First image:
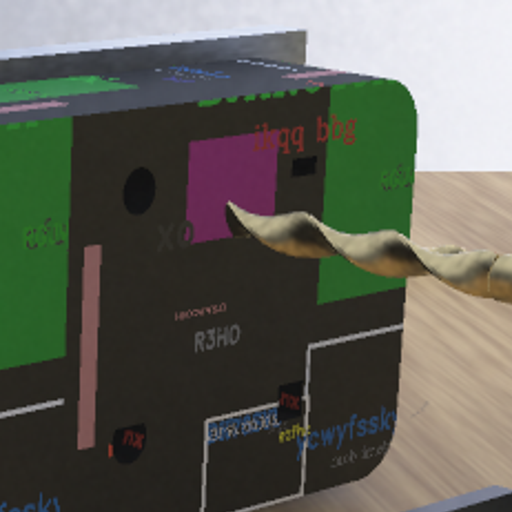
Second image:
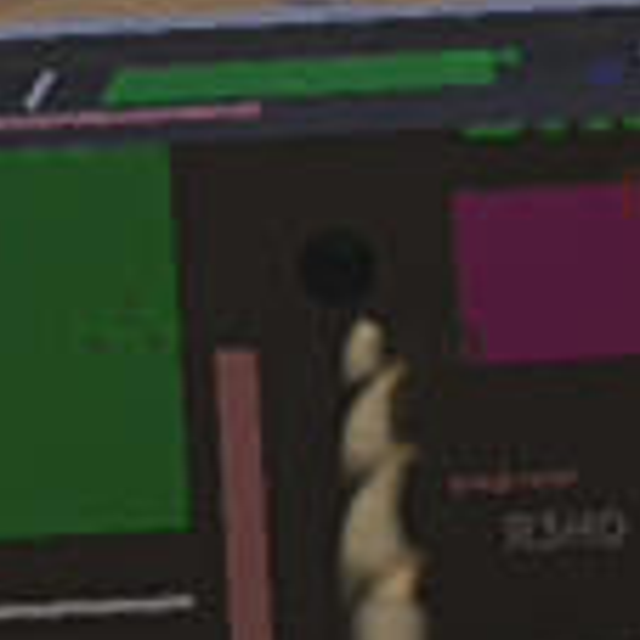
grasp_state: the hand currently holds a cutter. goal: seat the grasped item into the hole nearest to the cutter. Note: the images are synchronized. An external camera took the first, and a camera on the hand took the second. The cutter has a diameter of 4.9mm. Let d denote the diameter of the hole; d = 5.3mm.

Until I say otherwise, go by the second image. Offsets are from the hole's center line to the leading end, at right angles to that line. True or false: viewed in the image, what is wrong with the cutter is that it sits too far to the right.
True
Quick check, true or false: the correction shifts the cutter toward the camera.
True
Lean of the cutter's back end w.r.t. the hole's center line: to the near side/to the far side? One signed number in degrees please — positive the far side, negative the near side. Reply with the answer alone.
0
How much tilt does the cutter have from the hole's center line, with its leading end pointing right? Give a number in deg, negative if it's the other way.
-1
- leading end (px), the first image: (233, 220)
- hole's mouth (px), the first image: (139, 191)
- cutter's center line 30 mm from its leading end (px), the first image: (454, 267)
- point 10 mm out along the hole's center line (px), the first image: (206, 205)
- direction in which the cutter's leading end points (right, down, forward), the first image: [-0.74, -0.26, 0.62]
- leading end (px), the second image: (380, 355)
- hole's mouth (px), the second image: (338, 268)
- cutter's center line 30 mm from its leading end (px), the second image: (386, 587)
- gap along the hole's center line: 11.6 mm
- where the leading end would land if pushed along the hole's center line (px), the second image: (381, 290)
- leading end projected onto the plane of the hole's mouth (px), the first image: (156, 203)
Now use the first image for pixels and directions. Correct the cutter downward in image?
No
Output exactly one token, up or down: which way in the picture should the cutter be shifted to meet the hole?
up
